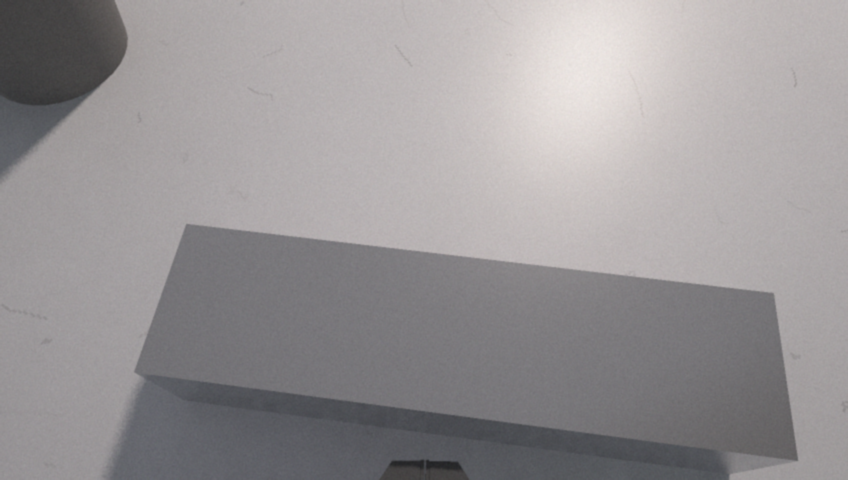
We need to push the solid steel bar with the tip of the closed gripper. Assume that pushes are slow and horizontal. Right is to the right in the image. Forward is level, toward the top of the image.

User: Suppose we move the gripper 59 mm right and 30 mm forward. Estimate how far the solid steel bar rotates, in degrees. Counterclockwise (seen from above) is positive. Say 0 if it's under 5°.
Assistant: 18

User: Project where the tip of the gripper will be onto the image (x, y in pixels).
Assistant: (666, 334)

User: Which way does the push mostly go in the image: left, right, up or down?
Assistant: right
